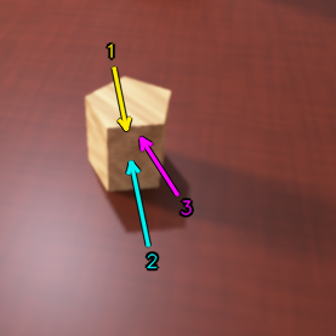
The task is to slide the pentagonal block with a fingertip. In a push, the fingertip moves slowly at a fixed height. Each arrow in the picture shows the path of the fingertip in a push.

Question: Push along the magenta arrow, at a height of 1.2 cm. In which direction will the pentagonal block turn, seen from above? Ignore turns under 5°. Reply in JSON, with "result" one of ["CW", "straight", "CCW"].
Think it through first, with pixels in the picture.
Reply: The push goes from (177, 194) to (141, 138).
In the picture, it goes mostly up.
The center of mass is at (129, 135). Projected to the push's height, it's at (129, 145).
The push's line passes right of the center of mass.
Pushing up, right of the center of mass, turns it counterclockwise.
Answer: {"result": "CCW"}
